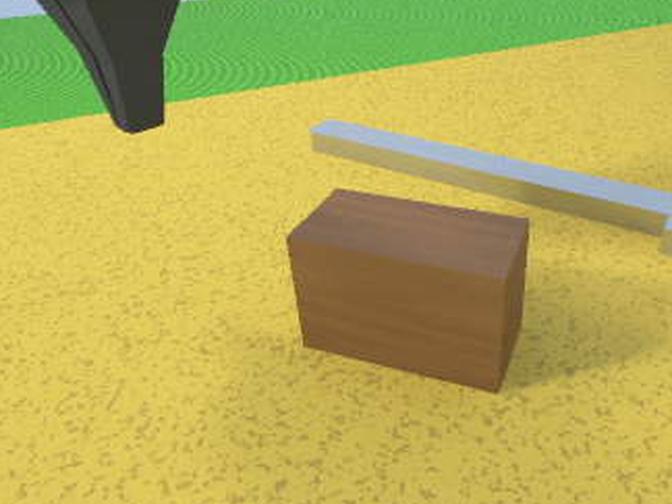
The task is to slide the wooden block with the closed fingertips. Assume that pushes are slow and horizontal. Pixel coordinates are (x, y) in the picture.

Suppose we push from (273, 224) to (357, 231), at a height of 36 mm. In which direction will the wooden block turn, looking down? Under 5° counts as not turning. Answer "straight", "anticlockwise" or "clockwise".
clockwise
